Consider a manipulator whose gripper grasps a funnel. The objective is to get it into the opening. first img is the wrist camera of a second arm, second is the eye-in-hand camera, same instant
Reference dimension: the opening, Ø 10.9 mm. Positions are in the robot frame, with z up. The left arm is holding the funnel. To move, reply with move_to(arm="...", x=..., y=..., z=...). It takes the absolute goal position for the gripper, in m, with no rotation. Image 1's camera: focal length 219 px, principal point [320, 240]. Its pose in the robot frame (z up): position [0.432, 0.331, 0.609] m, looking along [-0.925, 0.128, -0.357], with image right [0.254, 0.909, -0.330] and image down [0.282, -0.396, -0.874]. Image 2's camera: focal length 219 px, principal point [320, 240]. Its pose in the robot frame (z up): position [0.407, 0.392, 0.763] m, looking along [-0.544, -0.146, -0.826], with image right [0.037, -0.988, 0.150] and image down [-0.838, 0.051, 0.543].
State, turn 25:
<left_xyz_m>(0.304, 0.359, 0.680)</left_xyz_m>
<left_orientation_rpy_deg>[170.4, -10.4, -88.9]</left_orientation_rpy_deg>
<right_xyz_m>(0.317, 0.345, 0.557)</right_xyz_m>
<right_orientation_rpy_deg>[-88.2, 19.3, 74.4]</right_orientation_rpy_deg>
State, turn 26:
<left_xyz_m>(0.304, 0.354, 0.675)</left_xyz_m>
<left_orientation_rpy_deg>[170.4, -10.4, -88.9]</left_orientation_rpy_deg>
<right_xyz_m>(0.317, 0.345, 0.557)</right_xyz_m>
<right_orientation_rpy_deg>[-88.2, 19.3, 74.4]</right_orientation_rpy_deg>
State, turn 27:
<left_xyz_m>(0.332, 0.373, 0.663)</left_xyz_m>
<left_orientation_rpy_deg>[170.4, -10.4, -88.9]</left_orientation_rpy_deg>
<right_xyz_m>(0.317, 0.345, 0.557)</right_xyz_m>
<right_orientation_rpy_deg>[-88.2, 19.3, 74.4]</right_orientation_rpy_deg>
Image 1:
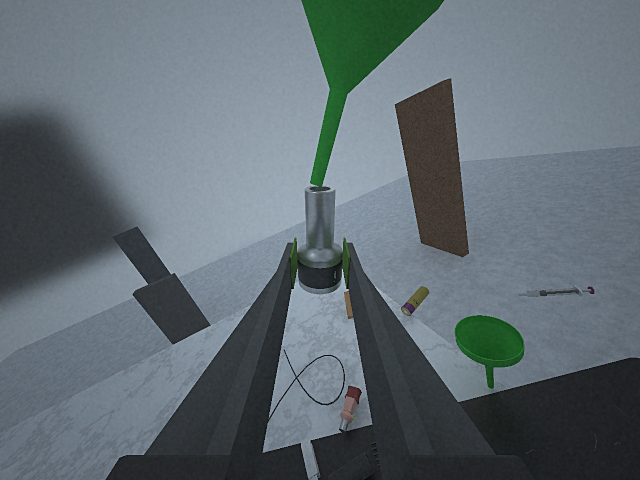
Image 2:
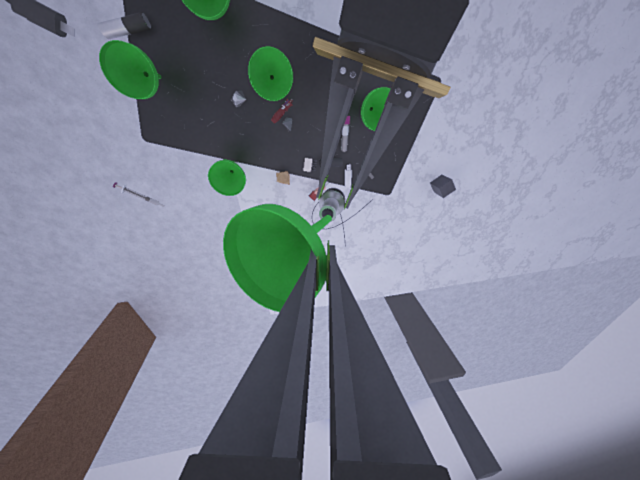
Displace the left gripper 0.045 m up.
move_to(arm="left", x=0.332, y=0.373, z=0.708)
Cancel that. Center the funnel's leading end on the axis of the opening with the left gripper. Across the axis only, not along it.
move_to(arm="left", x=0.336, y=0.374, z=0.662)
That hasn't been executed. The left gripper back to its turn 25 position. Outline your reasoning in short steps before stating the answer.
Now at (0.332, 0.373, 0.663)
Move by (-0.028, -0.014, 0.017)
x: 0.332 - 0.028 = 0.304
y: 0.373 - 0.014 = 0.359
z: 0.663 + 0.017 = 0.680
Answer: move_to(arm="left", x=0.304, y=0.359, z=0.680)
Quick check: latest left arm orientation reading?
[170.4, -10.4, -88.9]
